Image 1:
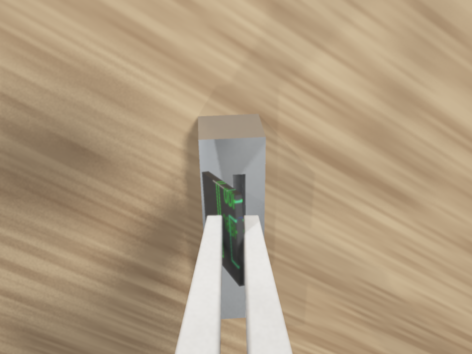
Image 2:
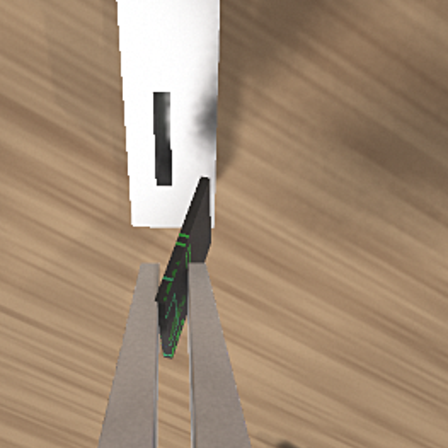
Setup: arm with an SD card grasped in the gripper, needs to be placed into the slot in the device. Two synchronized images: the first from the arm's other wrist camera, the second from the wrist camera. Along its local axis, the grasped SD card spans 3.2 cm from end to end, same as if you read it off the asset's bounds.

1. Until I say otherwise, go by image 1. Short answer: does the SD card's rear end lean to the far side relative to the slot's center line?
No
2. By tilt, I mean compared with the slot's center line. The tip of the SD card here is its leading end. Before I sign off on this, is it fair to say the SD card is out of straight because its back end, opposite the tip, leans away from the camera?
No
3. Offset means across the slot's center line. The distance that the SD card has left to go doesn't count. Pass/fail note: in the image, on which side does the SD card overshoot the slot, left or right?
Left
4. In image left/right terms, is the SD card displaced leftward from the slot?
Yes
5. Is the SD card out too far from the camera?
No
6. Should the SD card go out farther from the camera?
Yes
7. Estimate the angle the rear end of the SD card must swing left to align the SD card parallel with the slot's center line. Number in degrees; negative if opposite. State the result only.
15
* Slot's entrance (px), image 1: (239, 207)
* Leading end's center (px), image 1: (207, 209)
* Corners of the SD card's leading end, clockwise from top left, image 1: (201, 171), (208, 170), (213, 245), (207, 246)
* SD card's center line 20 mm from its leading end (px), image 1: (226, 227)
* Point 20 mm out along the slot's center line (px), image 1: (244, 241)
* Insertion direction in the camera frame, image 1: [-0.07, -0.47, 0.88]
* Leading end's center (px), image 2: (206, 210)
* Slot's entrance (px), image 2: (162, 141)
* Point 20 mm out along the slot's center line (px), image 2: (155, 188)
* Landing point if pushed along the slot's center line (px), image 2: (207, 174)
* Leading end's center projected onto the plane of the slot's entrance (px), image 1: (206, 185)
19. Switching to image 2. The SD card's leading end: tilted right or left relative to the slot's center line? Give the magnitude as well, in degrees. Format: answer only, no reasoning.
13 degrees right
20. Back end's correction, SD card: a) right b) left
a
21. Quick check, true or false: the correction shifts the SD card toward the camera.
True
